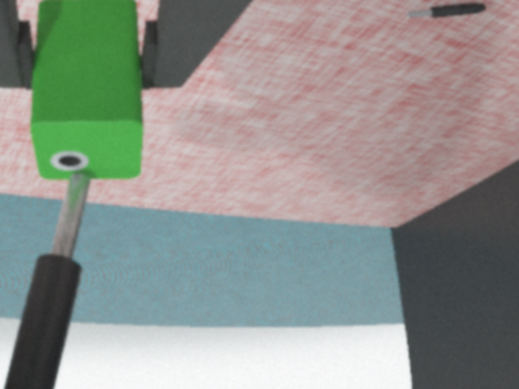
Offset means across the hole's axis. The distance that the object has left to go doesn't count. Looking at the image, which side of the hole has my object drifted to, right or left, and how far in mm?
Right, 2.1 mm

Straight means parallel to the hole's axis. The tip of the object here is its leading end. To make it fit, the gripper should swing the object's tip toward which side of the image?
Left

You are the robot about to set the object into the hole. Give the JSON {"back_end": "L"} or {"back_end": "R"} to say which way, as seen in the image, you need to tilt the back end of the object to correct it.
{"back_end": "R"}

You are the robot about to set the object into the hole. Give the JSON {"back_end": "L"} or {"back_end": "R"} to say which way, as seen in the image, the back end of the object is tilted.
{"back_end": "L"}

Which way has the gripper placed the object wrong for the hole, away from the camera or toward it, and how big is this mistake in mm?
Away from the camera, 3.8 mm.

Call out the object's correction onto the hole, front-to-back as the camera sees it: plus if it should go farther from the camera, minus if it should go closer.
-3.8 mm

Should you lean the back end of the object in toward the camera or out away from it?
away

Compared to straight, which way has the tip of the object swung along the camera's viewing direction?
Away from the camera

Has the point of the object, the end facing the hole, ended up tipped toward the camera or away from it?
Away from it
